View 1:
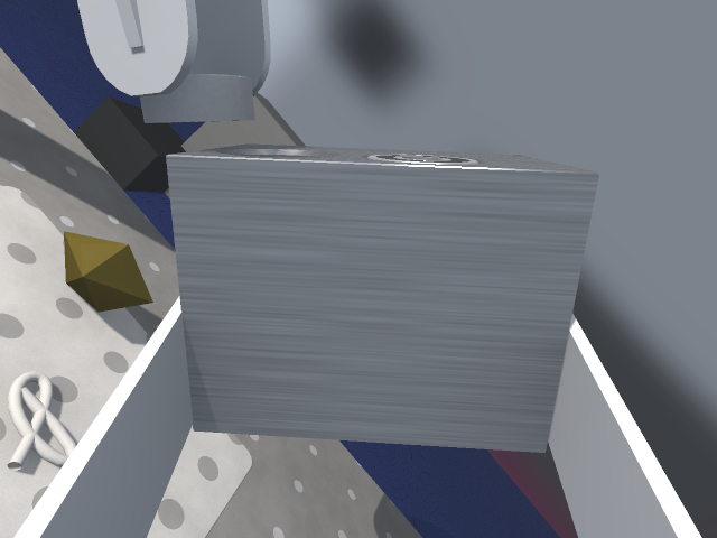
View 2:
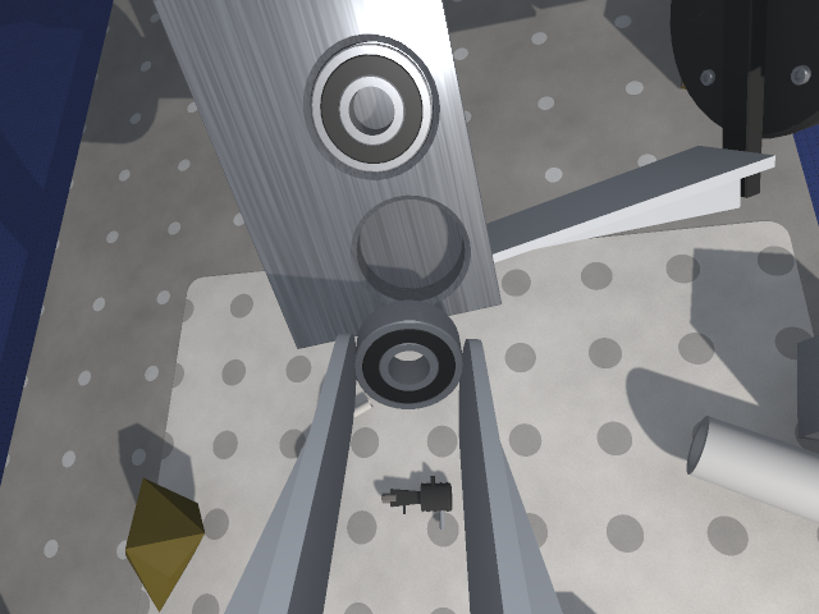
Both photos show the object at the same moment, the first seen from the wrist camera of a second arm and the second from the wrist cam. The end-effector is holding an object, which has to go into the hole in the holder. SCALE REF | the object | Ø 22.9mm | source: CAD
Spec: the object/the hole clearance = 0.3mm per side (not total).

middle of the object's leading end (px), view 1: (201, 121)
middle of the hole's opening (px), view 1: (280, 152)
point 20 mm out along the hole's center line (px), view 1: (278, 47)
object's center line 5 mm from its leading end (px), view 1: (198, 97)
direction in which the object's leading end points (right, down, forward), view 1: [0.03, 0.94, 0.33]
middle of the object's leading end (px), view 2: (408, 345)
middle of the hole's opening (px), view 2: (410, 255)
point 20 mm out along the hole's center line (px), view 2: (409, 294)
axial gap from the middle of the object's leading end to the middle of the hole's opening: 5.6 mm
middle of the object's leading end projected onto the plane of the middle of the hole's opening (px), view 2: (408, 332)
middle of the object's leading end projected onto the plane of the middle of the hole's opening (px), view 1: (203, 148)
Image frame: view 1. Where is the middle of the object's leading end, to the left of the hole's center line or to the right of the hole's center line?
left
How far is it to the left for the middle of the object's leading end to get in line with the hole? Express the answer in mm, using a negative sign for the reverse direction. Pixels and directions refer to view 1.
-16.0
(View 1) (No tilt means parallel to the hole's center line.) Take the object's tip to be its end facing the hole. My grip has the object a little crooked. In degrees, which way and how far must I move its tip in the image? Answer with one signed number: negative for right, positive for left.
4°
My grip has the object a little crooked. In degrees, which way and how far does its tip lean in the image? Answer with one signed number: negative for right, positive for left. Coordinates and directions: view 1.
-4°
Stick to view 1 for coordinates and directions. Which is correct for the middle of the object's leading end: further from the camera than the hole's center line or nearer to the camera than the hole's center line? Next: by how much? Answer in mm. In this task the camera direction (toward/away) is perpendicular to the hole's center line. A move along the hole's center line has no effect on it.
further, 10.5 mm
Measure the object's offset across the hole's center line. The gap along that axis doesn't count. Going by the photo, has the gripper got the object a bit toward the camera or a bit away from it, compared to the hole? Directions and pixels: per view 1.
A bit away from the camera, 10.5 mm.
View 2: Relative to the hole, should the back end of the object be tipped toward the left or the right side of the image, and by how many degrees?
Toward the left side, 2 degrees
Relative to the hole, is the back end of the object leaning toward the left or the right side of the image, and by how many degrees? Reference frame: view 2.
Toward the right side, 2 degrees
